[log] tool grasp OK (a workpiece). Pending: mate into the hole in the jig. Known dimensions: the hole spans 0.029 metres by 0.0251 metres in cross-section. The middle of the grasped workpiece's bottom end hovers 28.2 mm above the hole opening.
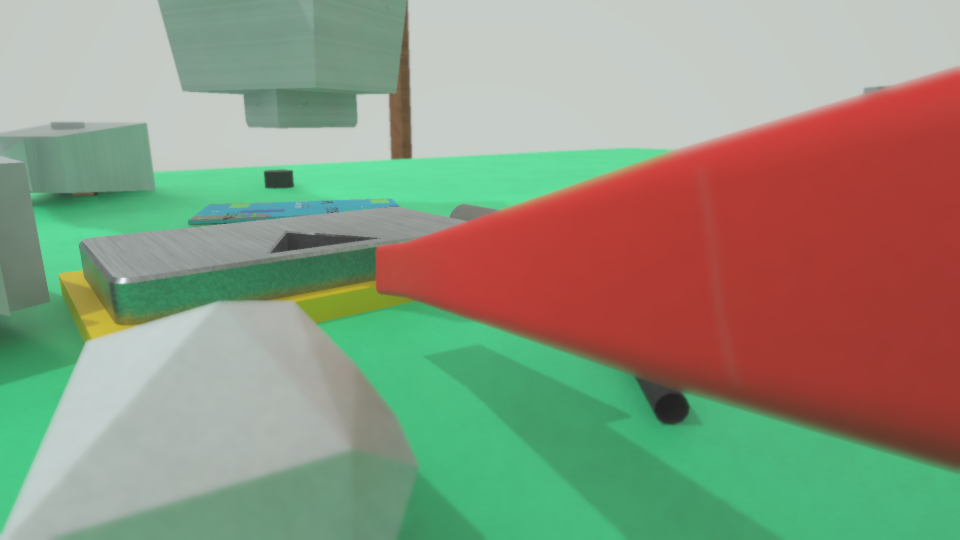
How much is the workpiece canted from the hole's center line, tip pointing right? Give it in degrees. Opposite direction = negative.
0.0
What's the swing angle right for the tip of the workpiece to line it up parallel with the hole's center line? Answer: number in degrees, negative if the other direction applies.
0.0
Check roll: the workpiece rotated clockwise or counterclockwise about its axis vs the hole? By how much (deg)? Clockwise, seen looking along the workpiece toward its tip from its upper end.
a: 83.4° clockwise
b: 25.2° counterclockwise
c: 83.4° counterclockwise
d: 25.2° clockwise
b
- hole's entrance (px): (312, 240)
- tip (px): (295, 127)
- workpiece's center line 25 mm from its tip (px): (287, 18)
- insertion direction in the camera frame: [0.00, 0.97, 0.24]
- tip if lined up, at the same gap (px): (304, 127)
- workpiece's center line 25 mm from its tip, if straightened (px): (287, 18)
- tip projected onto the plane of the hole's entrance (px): (303, 239)
